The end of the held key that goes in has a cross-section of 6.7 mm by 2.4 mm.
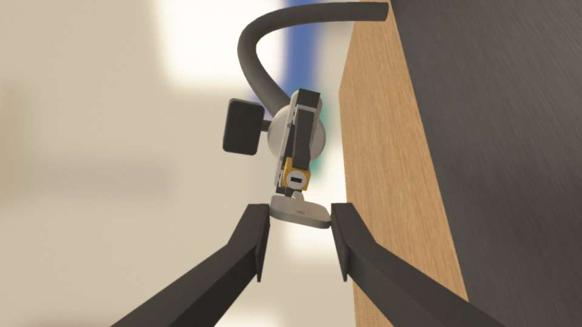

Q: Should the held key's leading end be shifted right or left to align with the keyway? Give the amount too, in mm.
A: right, 0.1 mm
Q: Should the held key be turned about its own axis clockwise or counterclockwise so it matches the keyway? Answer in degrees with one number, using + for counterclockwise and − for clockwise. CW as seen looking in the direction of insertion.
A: 0
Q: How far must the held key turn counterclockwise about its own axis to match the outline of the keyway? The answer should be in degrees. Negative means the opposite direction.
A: 0
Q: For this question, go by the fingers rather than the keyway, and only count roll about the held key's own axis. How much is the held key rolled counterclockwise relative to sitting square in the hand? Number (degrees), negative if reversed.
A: -14
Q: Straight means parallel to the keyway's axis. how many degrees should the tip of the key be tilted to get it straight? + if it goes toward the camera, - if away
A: +9°
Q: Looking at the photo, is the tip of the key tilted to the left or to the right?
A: To the left.
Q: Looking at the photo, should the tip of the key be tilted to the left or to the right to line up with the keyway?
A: To the right.
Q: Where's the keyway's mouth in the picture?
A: (296, 179)
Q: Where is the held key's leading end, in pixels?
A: (296, 193)
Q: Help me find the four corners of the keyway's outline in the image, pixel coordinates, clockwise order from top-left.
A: (291, 176), (302, 179), (301, 183), (290, 180)
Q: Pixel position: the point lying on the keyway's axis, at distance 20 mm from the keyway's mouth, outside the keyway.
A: (296, 192)
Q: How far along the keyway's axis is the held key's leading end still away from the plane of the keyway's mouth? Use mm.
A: 21.3 mm
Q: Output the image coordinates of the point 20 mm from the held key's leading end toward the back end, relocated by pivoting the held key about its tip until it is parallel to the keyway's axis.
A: (296, 209)
